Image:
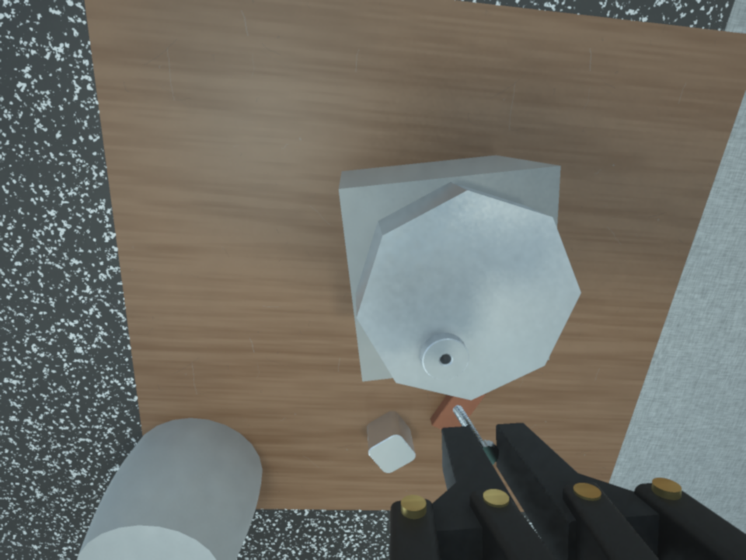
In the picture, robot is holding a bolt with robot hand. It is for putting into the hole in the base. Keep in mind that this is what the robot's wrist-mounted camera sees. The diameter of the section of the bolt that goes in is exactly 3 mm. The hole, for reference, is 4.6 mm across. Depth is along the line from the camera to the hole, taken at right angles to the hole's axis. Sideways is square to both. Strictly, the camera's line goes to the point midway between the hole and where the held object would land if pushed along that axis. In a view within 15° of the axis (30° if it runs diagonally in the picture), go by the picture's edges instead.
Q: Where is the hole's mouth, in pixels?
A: [446, 360]
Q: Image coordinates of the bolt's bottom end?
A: [457, 409]
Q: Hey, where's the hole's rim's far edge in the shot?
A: [447, 364]
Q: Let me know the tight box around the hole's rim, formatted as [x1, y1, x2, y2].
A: [440, 354, 451, 365]
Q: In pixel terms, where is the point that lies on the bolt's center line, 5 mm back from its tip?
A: [463, 419]
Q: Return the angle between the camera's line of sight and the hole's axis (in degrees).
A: 33.0°
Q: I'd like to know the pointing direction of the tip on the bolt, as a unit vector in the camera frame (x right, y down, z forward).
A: [-0.19, -0.33, 0.93]
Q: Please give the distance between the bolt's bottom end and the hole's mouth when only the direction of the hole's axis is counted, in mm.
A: 35.7 mm
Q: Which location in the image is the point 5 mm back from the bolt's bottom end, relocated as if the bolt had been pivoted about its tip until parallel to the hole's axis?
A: [461, 419]
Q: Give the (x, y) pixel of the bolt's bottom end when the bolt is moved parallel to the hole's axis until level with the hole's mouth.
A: [434, 351]
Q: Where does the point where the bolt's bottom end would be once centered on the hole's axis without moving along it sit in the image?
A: [471, 419]
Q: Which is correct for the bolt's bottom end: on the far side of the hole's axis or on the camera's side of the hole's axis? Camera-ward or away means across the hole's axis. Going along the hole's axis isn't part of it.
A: camera's side
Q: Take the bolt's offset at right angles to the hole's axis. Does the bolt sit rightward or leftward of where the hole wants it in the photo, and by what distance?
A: Leftward, 2.7 mm
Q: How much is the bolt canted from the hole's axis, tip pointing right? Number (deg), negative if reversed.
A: -7.3
